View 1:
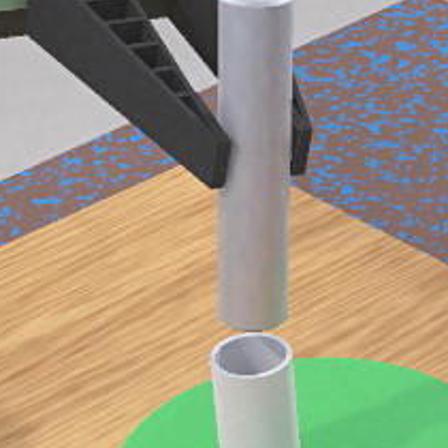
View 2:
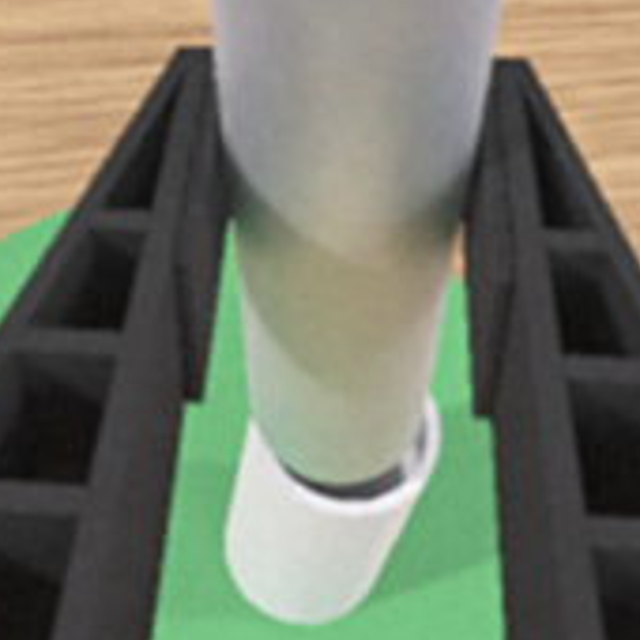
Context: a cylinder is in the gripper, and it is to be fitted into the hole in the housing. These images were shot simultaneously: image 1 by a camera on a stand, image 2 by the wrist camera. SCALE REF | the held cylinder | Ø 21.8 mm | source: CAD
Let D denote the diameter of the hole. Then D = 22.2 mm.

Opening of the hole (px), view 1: x=251, y=355
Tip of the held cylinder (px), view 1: x=252, y=318
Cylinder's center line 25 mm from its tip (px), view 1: x=253, y=244
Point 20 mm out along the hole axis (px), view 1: x=245, y=300
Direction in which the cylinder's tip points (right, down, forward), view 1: [-0.04, 0.92, 0.40]
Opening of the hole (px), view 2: x=346, y=422
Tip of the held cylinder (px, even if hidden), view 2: x=337, y=401
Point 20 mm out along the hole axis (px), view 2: x=371, y=352
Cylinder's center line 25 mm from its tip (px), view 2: x=341, y=314
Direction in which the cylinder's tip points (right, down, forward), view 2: [0.03, 0.57, 0.82]
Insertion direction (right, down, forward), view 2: [-0.11, 0.62, 0.78]
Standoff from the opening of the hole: 11 mm
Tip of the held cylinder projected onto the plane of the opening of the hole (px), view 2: x=325, y=438
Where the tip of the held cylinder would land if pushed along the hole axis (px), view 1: x=255, y=348
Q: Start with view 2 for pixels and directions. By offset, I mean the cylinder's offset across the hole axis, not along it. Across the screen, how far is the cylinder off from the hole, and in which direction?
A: 2 mm to the left
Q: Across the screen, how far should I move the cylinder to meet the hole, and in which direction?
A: 2 mm to the right
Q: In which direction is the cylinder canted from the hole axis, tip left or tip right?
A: Right
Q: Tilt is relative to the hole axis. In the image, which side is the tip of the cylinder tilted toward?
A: Right
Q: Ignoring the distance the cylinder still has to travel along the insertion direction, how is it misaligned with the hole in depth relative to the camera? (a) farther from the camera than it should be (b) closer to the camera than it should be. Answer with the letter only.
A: b
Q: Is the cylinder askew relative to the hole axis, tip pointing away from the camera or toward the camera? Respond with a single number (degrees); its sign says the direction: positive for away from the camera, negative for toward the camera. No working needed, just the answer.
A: 6
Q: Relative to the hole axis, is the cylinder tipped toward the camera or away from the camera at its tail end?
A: Toward
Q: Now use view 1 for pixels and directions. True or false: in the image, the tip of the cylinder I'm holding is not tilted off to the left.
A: False
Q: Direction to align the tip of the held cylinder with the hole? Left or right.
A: Left
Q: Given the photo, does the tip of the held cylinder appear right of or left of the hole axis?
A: Right
